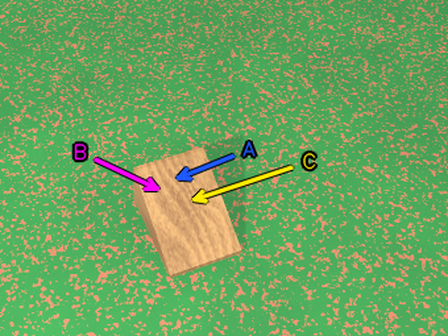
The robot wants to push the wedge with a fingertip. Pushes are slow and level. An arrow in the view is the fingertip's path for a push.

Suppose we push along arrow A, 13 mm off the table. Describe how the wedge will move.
It slides, and turns counterclockwise by about 35° (seen from above).
